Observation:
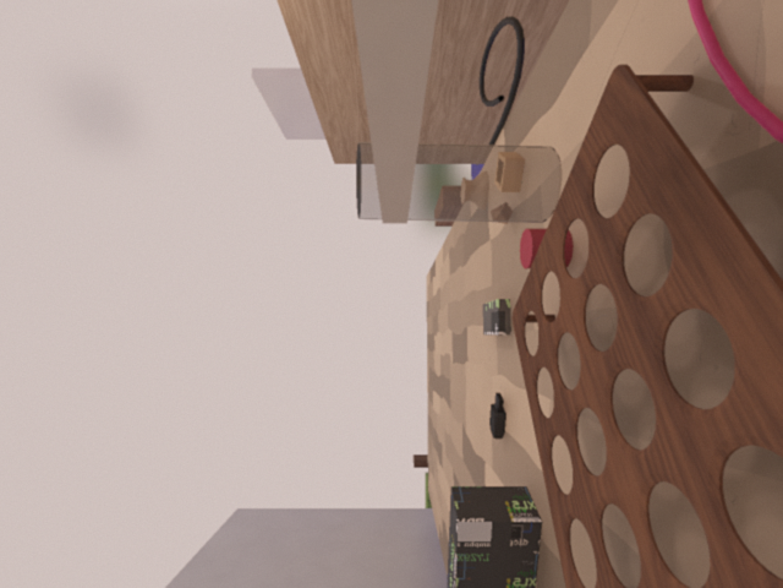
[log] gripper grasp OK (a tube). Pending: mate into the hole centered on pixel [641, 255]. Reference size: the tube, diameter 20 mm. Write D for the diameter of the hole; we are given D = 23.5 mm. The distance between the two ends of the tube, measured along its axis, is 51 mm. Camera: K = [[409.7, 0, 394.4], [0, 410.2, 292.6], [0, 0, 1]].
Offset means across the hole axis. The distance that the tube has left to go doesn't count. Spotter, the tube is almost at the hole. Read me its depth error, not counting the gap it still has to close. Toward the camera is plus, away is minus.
+2 mm
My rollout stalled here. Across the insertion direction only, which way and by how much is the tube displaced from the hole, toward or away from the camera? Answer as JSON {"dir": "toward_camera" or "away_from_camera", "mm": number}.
{"dir": "toward_camera", "mm": 2}
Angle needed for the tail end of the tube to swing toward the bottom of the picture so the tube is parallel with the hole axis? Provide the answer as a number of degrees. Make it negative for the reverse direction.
1.1
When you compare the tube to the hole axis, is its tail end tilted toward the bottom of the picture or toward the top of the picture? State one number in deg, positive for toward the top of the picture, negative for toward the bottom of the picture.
1.1
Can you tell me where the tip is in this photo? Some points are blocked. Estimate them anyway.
(548, 185)
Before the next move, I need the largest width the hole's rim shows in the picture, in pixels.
83 px
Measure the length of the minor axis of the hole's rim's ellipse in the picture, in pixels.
49 px
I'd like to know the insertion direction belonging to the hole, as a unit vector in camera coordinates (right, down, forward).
[1.00, 0.00, 0.00]
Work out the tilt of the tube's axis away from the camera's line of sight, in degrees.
69.7 degrees
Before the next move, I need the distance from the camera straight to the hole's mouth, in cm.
13.7 cm
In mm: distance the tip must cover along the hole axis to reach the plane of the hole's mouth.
29 mm
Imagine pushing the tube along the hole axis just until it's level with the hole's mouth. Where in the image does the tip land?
(654, 185)
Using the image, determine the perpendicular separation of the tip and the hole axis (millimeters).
19 mm
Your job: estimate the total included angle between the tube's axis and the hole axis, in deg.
1.2 degrees
